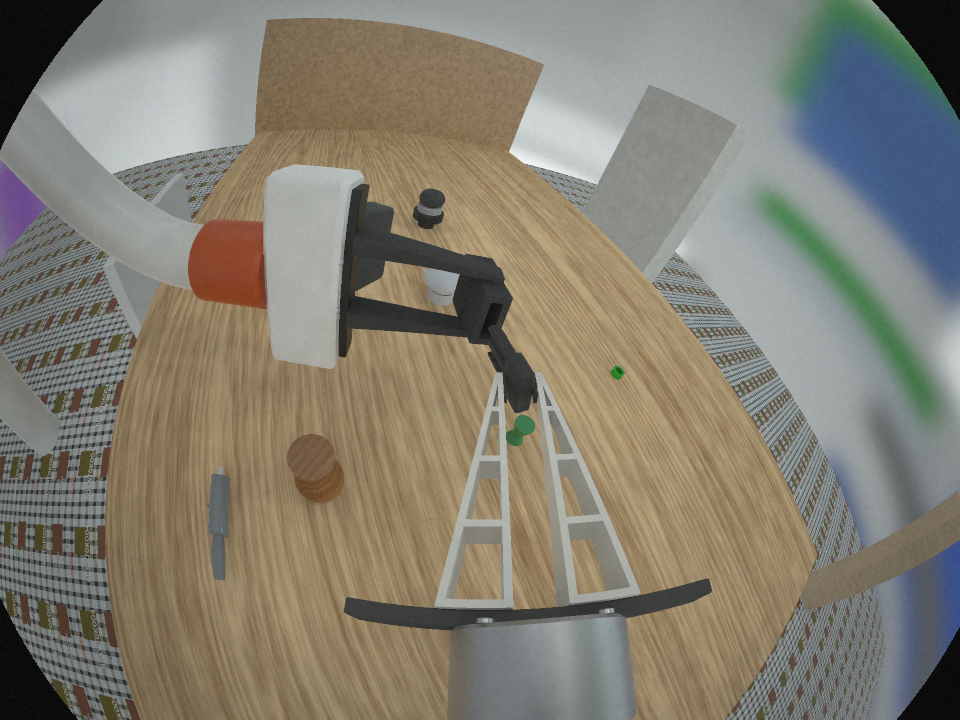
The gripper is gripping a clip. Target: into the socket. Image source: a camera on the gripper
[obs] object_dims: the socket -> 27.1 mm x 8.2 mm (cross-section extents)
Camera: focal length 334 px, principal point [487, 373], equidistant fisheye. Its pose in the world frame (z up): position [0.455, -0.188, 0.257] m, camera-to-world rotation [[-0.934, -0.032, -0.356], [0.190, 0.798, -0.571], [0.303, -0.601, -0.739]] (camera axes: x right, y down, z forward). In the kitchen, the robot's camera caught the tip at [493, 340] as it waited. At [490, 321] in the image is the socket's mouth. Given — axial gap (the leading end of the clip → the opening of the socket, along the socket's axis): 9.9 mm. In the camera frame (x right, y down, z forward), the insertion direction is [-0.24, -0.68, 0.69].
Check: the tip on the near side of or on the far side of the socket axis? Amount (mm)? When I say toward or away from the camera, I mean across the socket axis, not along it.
Far side, 5.9 mm
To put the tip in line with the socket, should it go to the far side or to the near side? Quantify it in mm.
Near side, 5.9 mm
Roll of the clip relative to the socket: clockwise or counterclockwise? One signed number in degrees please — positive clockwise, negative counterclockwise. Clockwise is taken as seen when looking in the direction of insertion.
-17
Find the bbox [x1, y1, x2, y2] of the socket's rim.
[478, 302, 503, 339]
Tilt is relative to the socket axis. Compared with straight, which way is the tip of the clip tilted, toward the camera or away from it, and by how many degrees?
Toward the camera, 4°
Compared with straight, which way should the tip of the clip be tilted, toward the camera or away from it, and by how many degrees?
Away from the camera, 4°
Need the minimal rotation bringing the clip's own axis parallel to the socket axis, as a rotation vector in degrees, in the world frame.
[0, 1, -6]
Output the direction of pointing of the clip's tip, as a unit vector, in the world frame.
[0.11, -0.98, -0.17]
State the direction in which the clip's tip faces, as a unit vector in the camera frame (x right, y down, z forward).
[-0.34, -0.68, 0.65]
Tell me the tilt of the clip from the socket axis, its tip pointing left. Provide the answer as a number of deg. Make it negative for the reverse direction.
5
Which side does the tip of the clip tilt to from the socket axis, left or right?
Left
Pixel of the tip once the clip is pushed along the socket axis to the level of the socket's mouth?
[489, 330]
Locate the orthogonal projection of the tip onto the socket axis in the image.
[495, 331]
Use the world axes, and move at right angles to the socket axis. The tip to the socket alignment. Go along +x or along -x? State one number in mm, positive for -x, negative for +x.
-0.7
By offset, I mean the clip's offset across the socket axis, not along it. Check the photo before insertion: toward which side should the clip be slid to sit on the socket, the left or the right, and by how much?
The right, 3.2 mm
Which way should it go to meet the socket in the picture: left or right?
Right
